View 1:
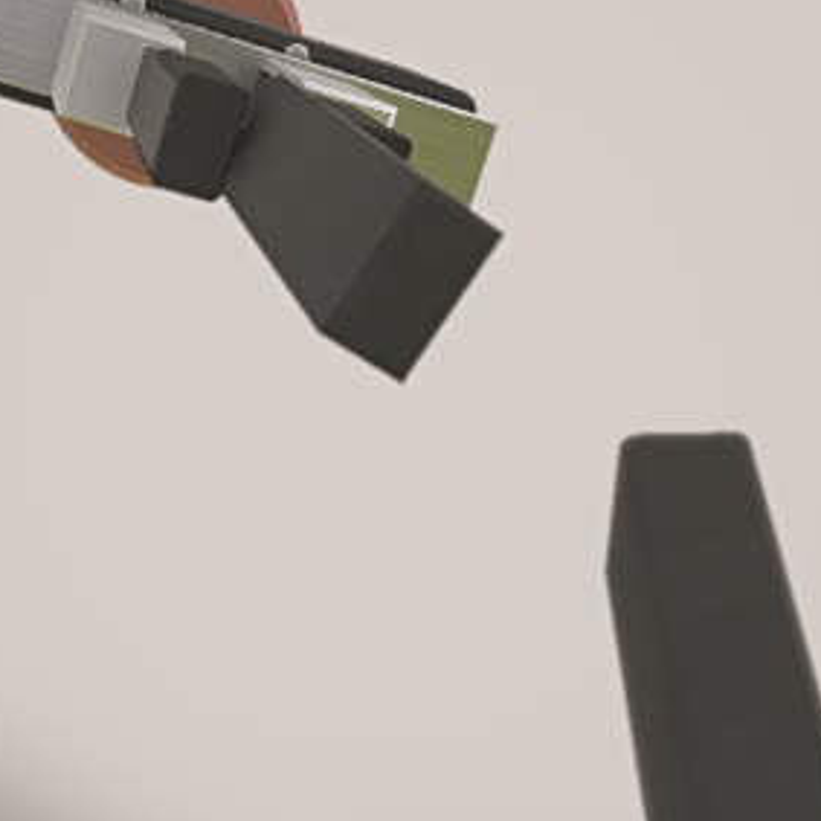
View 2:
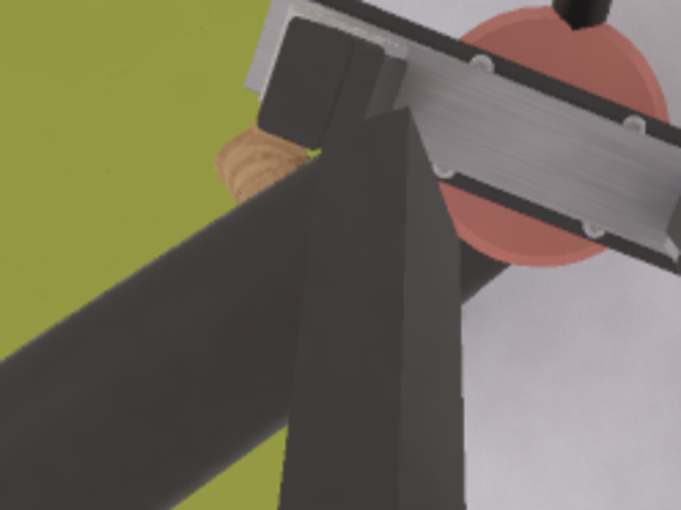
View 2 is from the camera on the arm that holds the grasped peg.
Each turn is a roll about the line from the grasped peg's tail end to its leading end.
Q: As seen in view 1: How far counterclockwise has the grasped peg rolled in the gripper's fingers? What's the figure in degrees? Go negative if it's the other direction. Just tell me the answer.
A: -16.5

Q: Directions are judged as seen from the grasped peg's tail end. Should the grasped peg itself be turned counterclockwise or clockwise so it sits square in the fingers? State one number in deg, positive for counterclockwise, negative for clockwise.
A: -16.5
